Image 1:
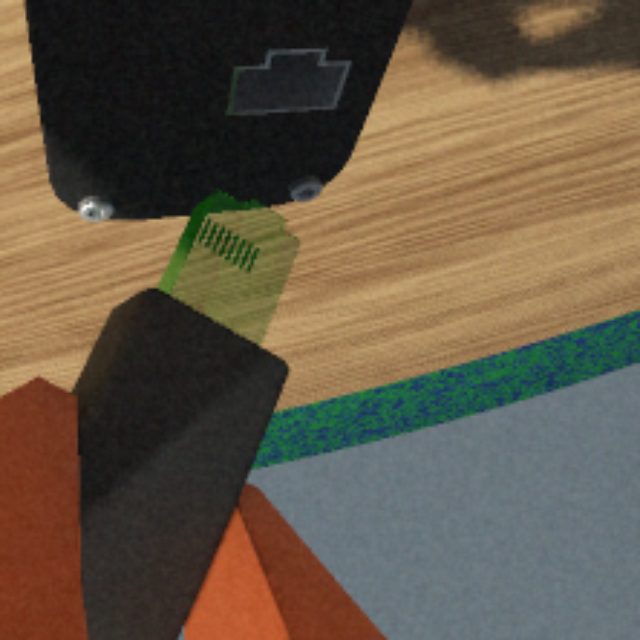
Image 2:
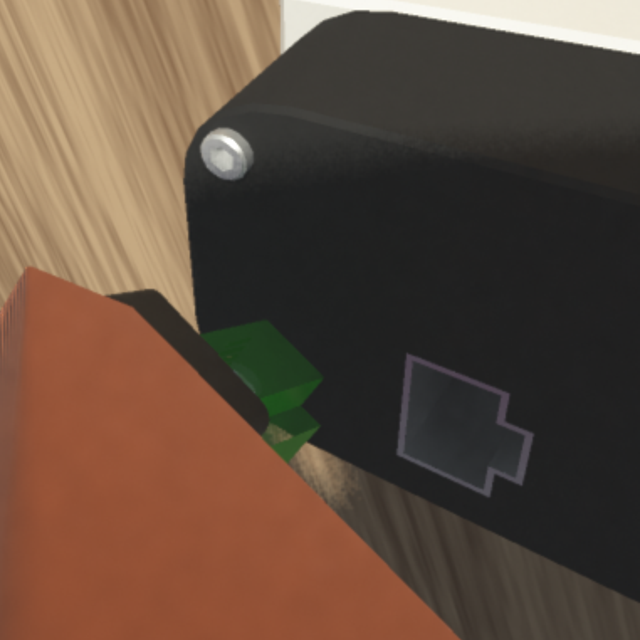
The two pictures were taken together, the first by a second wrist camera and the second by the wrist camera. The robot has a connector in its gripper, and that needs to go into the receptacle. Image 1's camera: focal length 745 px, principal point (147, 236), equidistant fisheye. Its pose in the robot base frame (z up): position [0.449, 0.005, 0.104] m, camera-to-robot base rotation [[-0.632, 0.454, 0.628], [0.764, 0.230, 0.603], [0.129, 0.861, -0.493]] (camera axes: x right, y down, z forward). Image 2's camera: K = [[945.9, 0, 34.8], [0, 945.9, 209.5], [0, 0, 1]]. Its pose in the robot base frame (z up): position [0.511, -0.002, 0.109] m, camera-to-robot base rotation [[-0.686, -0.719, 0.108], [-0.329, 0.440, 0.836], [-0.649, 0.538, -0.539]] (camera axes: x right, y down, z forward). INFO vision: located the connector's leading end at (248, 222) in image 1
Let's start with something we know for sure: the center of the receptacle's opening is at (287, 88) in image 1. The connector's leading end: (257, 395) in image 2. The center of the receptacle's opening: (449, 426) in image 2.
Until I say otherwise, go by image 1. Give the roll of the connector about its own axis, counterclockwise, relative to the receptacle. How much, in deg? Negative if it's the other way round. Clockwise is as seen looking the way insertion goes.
-21

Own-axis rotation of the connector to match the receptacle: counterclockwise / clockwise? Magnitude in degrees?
Counterclockwise, 21°

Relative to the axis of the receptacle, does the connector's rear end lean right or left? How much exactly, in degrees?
Left, 31°

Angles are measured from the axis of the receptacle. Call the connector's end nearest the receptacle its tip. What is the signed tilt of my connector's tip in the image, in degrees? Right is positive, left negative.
31°

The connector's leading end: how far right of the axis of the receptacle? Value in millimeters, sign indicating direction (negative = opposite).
-8

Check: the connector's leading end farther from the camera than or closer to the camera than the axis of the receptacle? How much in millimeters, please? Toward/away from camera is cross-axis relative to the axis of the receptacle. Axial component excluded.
Farther, 11 mm

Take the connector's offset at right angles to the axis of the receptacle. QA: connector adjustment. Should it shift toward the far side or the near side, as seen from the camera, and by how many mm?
Near side, 11 mm

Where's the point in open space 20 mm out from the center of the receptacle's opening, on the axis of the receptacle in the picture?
(335, 245)

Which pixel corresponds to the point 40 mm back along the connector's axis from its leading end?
(103, 548)

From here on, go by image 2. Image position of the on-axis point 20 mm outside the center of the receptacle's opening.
(335, 607)

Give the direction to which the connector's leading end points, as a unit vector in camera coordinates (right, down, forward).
[0.69, -0.03, 0.72]

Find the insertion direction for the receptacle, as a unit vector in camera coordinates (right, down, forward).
[0.65, -0.54, 0.54]

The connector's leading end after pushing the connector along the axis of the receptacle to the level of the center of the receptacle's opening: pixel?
(310, 330)

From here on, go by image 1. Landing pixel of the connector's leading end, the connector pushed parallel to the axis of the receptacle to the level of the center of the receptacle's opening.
(233, 159)
